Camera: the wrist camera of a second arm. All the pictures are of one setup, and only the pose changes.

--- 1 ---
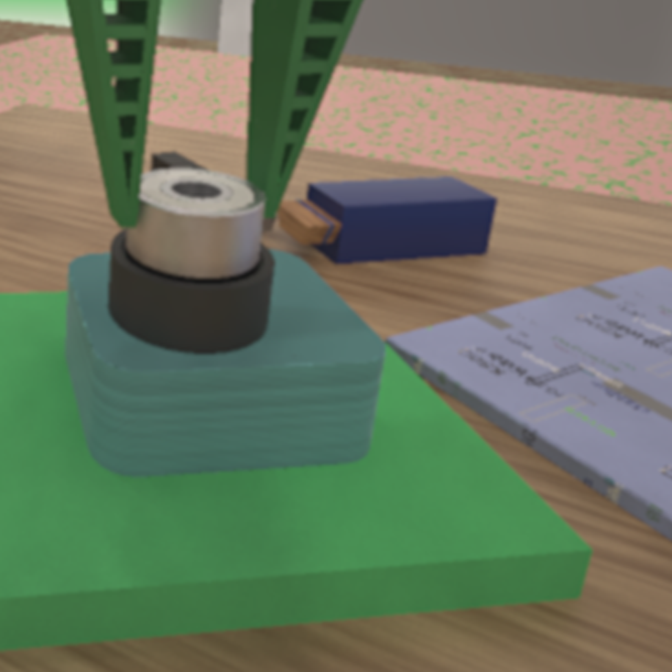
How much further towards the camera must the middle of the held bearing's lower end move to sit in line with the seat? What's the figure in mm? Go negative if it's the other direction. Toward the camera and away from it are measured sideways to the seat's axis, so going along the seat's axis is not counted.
0.0

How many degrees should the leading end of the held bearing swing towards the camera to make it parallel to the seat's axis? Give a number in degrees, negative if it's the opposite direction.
0

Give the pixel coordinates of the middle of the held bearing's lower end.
[191, 247]

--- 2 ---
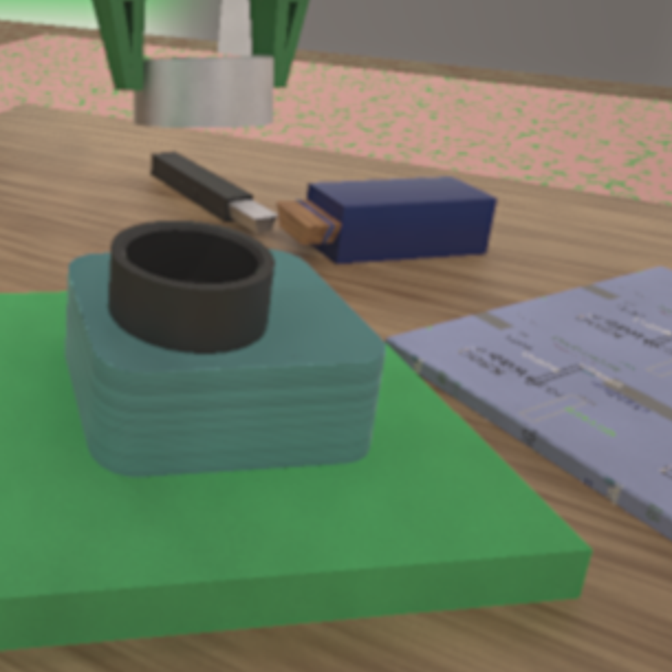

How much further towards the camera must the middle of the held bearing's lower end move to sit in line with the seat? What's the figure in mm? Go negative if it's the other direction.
0.0

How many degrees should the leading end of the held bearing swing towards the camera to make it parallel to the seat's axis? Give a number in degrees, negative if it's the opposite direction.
-11

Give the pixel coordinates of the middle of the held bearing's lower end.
[202, 123]

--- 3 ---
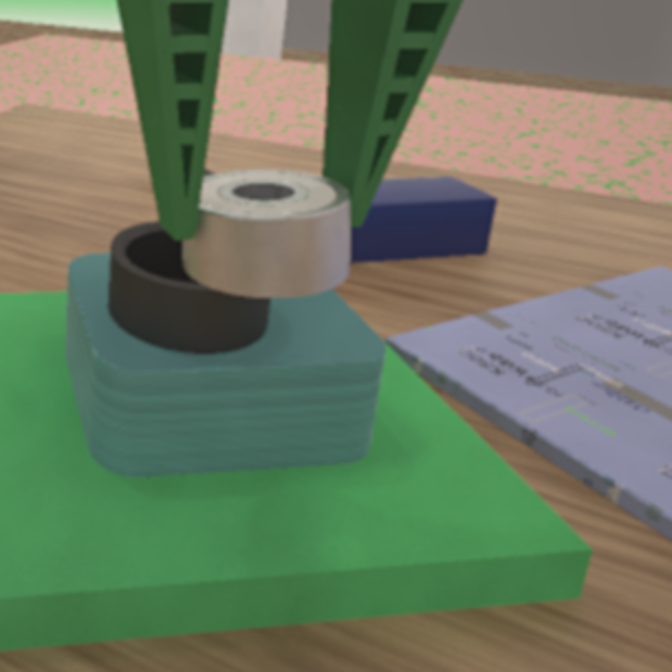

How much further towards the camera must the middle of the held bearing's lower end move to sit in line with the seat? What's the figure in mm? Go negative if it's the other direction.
-25.5

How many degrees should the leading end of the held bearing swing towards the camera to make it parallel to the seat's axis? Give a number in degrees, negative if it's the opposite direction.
-2

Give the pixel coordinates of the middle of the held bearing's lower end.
[264, 263]

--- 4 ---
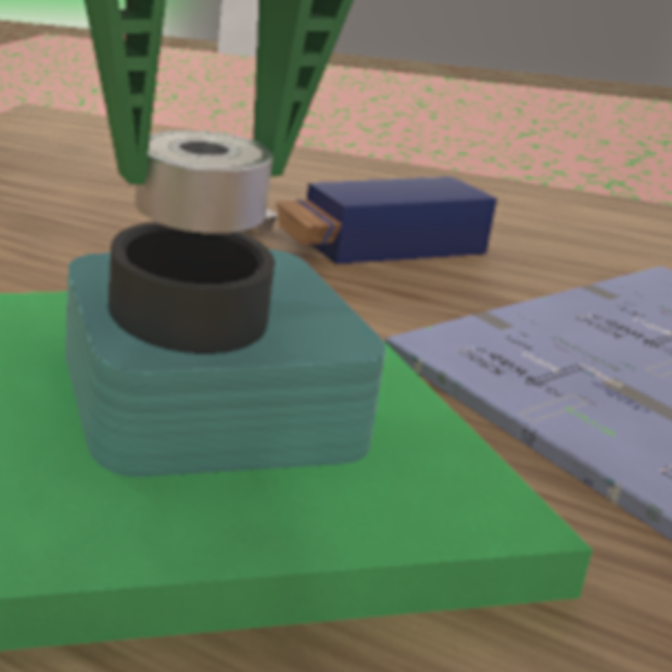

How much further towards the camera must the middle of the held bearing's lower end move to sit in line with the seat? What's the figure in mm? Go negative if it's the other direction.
4.0

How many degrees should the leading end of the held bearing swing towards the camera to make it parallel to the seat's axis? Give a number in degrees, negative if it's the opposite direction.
0

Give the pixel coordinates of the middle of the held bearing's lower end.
[199, 206]

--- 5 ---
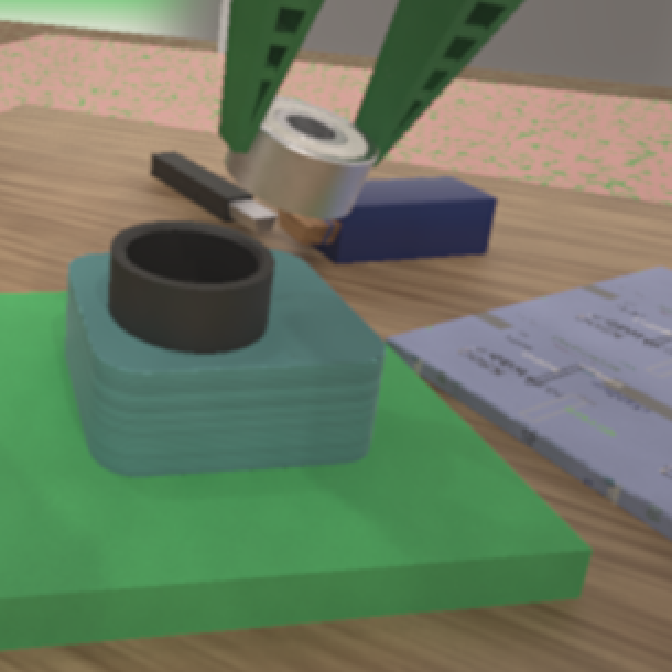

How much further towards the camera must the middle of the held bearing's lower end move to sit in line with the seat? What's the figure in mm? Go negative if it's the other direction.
9.6

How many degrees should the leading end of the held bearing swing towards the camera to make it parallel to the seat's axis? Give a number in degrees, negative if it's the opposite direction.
8

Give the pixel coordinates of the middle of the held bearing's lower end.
[287, 179]

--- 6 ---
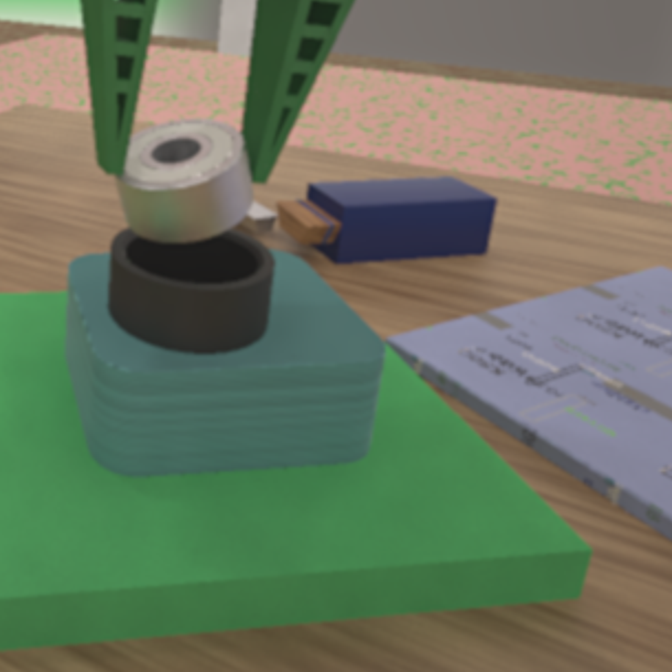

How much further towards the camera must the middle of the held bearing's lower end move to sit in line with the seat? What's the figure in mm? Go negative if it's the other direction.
3.4

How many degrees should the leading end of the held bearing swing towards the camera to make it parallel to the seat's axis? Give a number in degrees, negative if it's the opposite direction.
14

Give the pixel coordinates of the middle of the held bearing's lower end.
[187, 202]

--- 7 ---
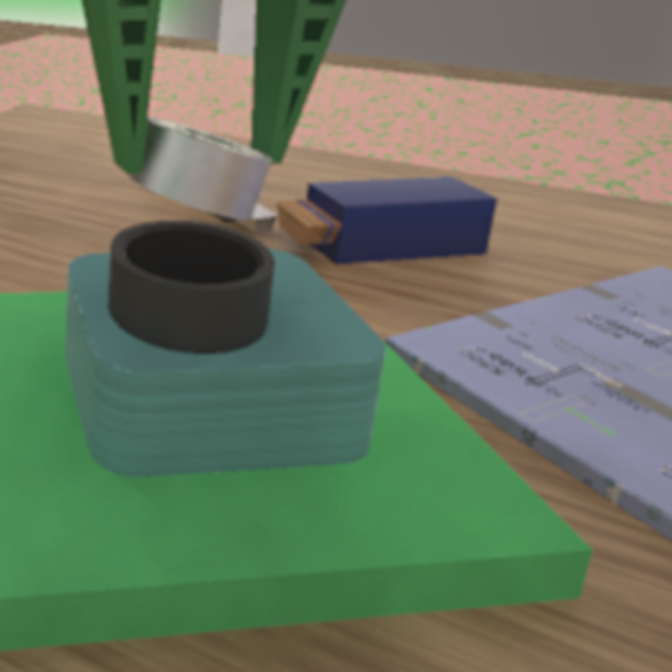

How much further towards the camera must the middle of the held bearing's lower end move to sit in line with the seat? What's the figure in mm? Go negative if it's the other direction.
4.0

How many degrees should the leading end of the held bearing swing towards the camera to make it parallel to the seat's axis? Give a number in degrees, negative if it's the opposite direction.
-11

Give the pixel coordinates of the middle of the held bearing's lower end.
[188, 194]

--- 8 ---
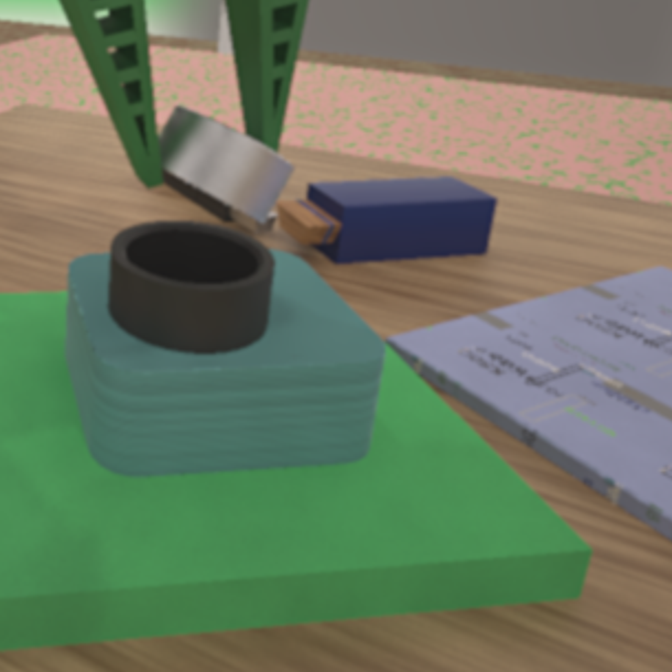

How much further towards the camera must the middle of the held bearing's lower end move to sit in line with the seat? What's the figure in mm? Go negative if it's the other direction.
2.1

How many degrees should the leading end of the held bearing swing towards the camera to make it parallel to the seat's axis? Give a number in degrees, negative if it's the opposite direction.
-20

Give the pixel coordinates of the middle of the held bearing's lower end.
[203, 190]
